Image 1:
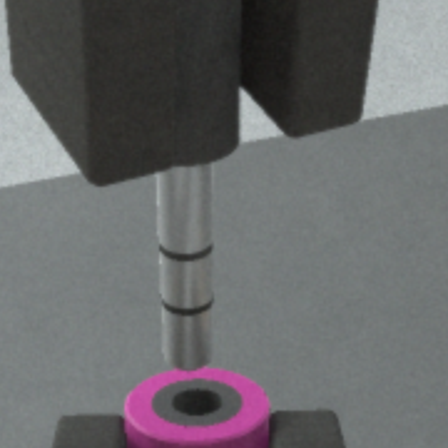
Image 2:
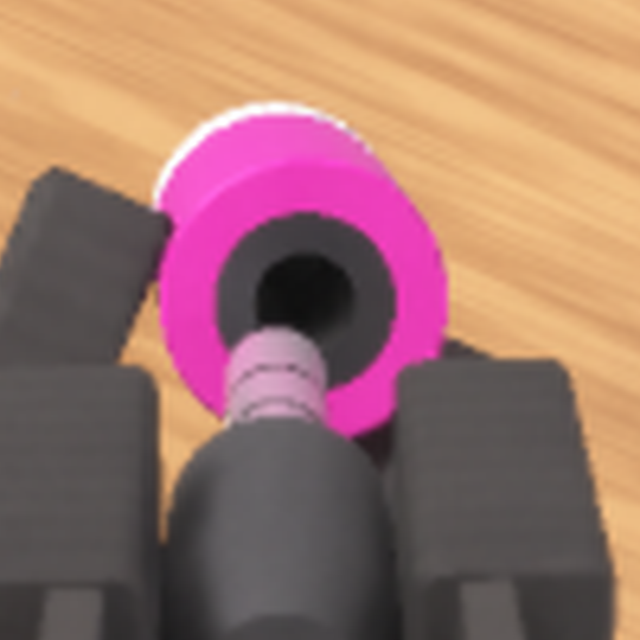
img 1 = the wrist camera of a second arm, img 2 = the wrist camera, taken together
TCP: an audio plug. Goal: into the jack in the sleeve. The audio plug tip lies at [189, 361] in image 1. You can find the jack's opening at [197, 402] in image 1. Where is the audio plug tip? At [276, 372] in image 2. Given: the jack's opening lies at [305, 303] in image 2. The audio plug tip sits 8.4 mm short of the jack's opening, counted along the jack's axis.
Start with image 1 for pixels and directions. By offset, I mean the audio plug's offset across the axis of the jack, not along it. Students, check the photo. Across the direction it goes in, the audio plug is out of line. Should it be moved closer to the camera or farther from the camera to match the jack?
Farther

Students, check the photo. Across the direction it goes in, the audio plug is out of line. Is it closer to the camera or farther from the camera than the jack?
Closer

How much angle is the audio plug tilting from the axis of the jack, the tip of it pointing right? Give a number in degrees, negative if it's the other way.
0

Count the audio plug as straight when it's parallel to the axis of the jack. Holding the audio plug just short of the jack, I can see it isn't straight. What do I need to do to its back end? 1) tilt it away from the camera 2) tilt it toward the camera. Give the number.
1

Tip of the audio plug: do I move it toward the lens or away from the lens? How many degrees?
Toward the lens, 7°
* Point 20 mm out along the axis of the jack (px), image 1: [194, 263]
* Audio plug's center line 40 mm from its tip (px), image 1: [181, 49]
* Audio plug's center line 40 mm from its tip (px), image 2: [280, 583]
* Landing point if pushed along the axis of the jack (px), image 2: [269, 350]
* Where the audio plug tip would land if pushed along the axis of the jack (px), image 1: [190, 417]

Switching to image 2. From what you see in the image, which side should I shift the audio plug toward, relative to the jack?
The right

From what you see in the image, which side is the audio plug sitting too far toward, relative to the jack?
The left

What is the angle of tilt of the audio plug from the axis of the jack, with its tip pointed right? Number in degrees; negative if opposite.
3

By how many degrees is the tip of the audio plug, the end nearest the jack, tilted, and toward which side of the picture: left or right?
3° to the right

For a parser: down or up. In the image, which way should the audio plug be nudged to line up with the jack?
up

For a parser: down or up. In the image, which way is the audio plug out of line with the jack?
down
